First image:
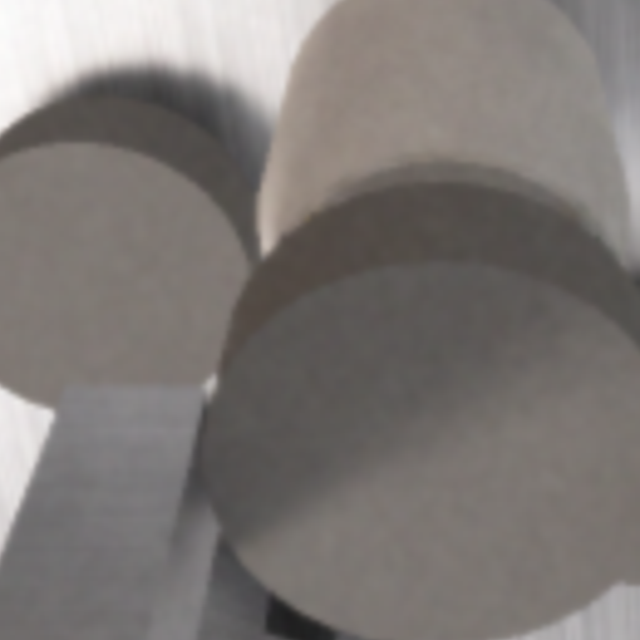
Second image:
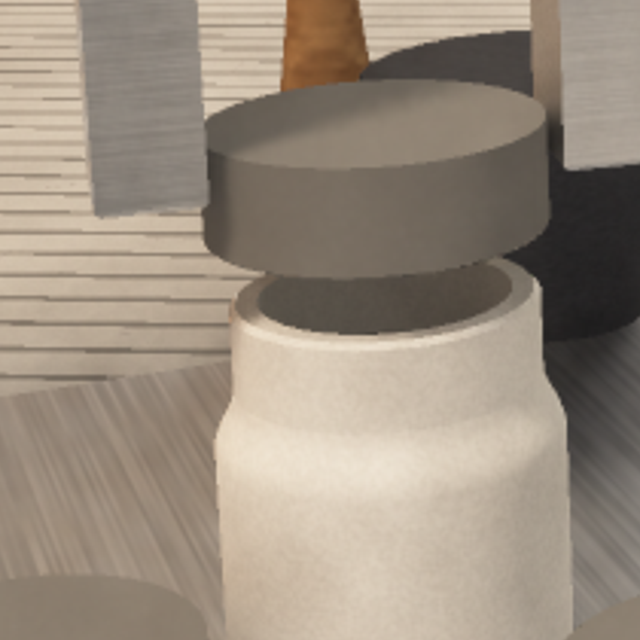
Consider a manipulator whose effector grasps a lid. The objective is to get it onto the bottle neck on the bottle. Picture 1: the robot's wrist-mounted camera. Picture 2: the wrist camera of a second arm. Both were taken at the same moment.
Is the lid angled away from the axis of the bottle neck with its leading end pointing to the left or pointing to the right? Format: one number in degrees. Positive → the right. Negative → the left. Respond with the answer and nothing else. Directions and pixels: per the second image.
0.0
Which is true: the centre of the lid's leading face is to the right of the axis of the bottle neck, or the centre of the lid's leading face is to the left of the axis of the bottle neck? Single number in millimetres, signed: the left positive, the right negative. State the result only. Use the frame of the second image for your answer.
1
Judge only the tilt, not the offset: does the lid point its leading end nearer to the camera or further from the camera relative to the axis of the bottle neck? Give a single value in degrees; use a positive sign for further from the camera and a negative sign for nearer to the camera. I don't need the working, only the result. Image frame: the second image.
0.0
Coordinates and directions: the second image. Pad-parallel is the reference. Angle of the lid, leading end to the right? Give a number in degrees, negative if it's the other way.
0.0
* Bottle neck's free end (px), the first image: (445, 316)
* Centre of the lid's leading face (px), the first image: (440, 369)
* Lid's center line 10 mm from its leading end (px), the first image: (440, 435)
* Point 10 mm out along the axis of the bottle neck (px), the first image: (445, 375)
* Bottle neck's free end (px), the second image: (385, 291)
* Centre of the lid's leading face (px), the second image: (378, 226)
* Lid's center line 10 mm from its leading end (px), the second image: (374, 152)
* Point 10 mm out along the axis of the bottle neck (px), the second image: (382, 219)
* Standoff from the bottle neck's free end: 9 mm
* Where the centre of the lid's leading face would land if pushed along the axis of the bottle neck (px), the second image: (381, 292)
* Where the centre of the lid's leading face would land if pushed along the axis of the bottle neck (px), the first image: (440, 316)
